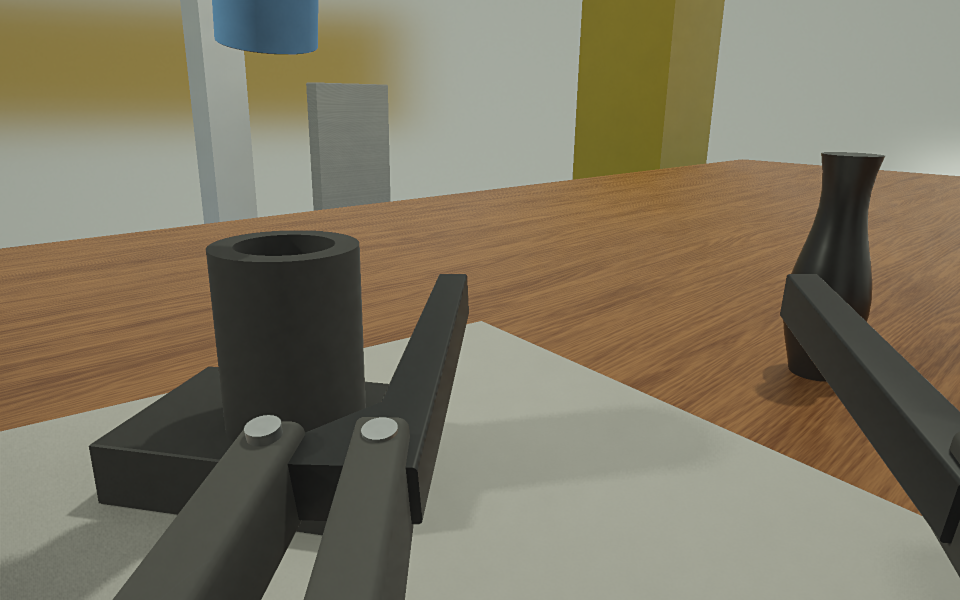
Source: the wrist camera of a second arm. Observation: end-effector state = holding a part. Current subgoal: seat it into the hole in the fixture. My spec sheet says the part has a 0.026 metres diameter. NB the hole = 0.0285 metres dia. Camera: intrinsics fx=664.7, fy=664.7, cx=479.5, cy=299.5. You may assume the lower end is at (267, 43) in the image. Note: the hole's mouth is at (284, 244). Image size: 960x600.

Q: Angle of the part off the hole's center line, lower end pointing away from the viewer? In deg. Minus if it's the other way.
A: +15

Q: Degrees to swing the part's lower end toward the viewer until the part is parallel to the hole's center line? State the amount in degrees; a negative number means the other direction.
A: +15

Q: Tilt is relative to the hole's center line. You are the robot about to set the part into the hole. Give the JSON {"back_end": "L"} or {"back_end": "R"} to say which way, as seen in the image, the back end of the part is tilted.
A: {"back_end": "R"}

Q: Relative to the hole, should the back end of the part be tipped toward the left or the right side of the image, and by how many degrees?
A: Toward the left side, 3 degrees

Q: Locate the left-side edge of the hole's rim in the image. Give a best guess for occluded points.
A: (232, 246)

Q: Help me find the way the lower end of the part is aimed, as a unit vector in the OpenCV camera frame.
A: [-0.13, 0.85, 0.50]

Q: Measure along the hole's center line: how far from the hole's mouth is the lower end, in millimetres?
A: 54 mm

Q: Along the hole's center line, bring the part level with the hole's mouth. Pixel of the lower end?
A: (282, 244)

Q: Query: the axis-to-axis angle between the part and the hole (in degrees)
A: 15 degrees
